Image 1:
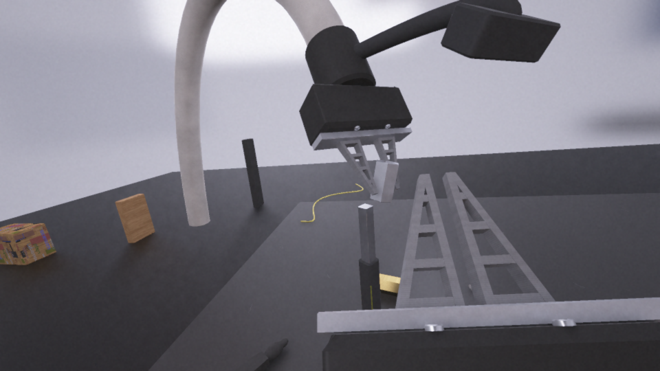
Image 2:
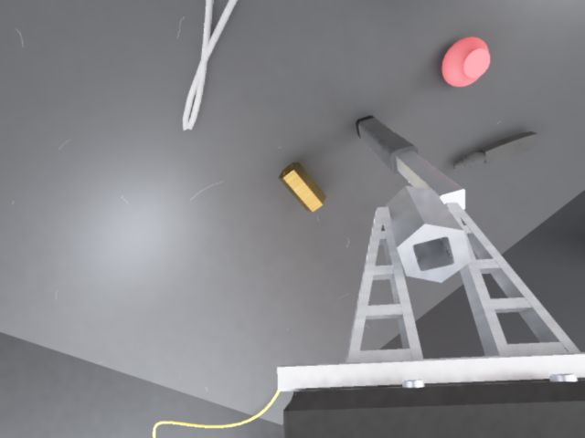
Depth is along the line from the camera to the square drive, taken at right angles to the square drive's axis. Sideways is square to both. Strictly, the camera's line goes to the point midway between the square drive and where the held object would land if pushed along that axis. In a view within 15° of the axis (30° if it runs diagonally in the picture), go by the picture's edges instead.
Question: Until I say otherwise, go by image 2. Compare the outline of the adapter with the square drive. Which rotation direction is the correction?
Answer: Clockwise
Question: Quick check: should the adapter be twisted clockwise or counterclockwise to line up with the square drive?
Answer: clockwise
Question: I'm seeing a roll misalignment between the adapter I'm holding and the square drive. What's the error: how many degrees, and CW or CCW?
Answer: 7° CCW
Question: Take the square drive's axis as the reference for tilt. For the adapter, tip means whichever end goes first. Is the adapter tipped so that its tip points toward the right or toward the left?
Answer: Its tip points toward the right.
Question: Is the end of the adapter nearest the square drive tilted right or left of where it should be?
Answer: right
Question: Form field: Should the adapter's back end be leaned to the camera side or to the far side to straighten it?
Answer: The back end should be leaned 12° to the far side.
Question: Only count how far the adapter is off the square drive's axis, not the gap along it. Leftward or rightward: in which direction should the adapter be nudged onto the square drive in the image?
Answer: Rightward
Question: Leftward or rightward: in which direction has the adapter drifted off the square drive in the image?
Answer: Leftward
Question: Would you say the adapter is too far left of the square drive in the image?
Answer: Yes
